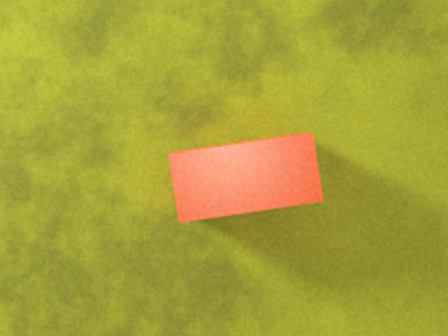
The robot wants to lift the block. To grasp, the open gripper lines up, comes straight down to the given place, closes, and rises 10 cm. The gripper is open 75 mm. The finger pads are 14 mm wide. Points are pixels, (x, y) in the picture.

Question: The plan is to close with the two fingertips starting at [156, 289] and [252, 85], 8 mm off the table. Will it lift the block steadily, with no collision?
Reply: Yes.
